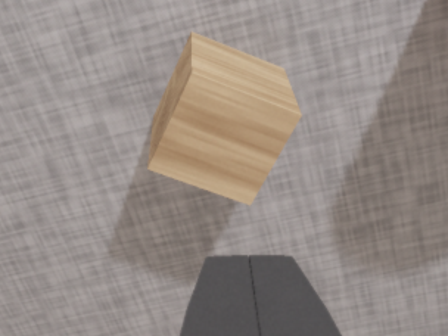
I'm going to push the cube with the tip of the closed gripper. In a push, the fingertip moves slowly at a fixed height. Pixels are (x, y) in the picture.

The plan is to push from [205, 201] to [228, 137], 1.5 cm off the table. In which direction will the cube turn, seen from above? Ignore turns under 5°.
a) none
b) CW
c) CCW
c
